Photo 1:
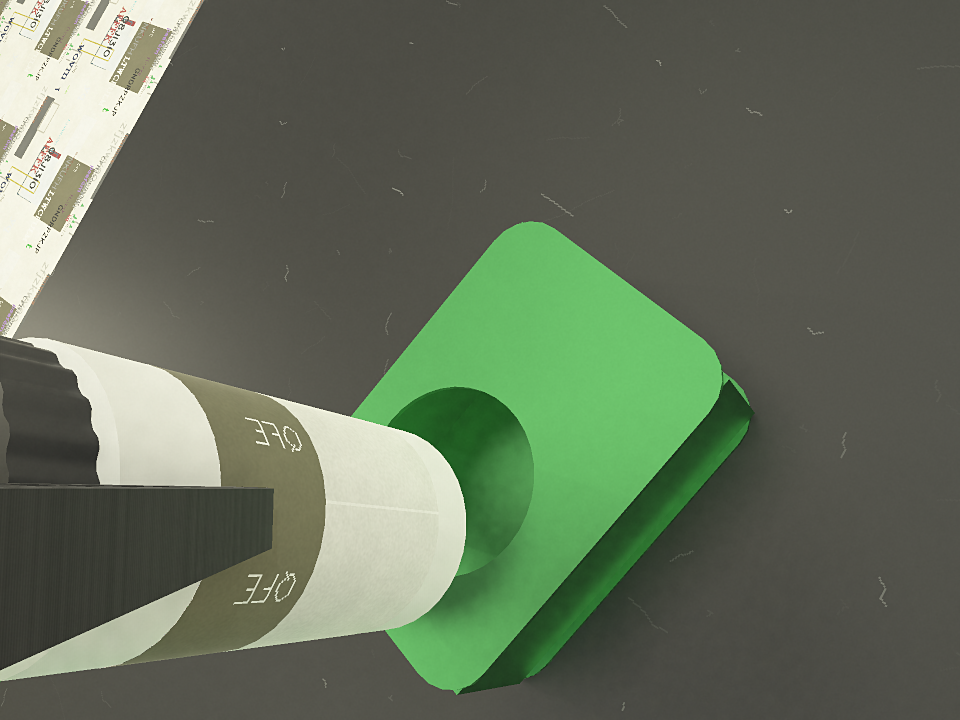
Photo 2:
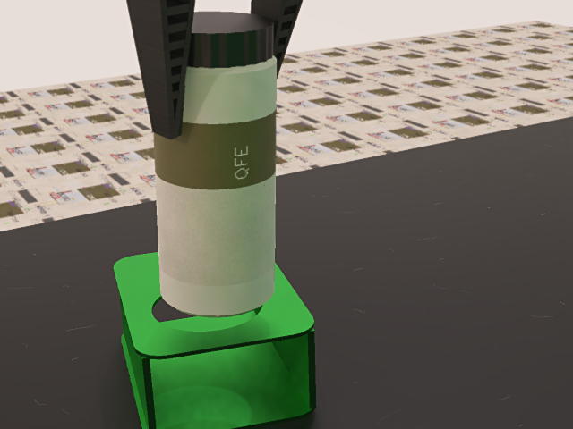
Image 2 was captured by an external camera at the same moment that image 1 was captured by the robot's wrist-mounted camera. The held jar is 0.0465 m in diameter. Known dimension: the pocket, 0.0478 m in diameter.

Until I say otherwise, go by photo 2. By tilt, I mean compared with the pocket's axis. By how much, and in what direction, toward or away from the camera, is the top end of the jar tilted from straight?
2° toward the camera

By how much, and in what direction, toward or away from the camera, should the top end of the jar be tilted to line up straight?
2° away from the camera

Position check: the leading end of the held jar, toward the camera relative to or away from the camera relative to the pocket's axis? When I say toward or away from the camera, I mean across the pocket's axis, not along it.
Toward

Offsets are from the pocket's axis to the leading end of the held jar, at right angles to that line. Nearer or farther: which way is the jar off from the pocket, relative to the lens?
Nearer

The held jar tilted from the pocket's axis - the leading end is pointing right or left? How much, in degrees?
Left, 2 degrees

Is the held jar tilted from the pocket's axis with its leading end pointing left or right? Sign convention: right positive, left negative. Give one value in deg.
-2
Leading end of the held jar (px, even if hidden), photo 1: x=383, y=527
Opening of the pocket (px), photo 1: x=446, y=479
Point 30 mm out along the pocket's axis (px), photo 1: x=381, y=460
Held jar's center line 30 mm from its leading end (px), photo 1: x=304, y=522
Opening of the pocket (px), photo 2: x=207, y=305
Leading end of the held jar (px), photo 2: x=217, y=292
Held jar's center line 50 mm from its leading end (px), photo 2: x=215, y=177
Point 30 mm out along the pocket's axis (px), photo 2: x=203, y=240
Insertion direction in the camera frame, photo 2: [0.03, 0.93, 0.35]
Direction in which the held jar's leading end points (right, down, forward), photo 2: [-0.01, 0.92, 0.38]
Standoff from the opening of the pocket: 12.9 mm
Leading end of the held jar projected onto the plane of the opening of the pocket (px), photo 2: x=219, y=320
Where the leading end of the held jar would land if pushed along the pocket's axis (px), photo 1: x=411, y=531

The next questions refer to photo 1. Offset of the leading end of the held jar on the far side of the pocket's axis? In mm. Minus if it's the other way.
6.5

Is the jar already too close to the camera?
No
